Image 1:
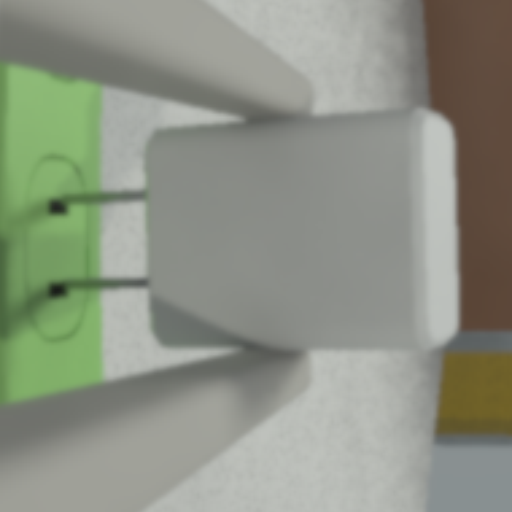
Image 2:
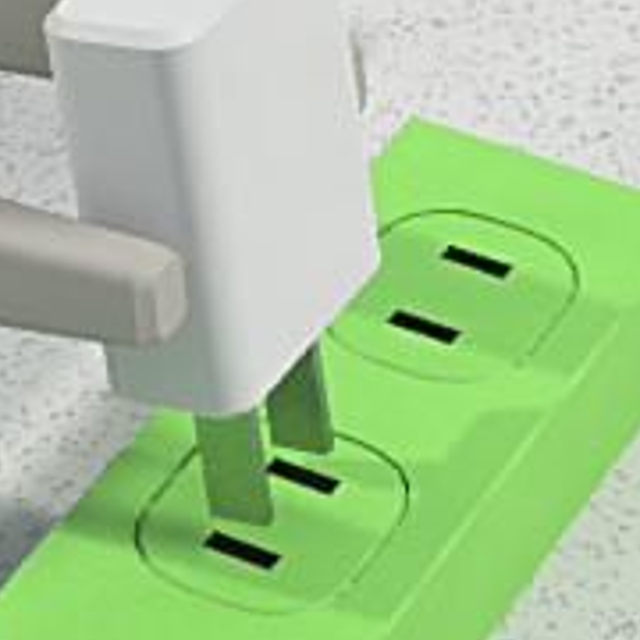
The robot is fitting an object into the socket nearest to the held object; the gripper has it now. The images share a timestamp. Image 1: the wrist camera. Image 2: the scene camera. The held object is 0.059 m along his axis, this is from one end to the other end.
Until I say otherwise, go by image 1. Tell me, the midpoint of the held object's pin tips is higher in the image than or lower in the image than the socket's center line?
Higher
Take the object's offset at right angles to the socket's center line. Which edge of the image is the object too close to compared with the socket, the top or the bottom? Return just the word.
top
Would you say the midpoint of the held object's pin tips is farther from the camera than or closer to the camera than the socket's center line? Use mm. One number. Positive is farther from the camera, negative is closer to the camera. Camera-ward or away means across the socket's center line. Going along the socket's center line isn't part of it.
-0.5
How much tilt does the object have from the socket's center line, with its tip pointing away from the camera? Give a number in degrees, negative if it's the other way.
12
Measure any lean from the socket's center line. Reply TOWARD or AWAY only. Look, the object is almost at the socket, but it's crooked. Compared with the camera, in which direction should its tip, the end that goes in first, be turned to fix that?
TOWARD
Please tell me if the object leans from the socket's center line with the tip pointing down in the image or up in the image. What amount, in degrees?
1 degree down
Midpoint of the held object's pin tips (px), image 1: (73, 242)
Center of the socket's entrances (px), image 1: (58, 248)
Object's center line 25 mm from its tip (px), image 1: (214, 236)
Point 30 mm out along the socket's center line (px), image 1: (243, 247)
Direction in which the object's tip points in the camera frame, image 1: [-0.96, 0.02, 0.28]
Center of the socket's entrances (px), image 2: (272, 513)
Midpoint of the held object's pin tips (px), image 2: (273, 484)
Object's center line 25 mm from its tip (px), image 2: (238, 266)
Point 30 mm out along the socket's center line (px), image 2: (282, 269)
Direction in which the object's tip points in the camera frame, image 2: [0.17, 0.86, 0.48]
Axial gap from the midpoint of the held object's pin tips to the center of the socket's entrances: 2.7 mm
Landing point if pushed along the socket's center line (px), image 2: (272, 506)
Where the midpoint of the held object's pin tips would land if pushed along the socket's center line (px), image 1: (57, 242)
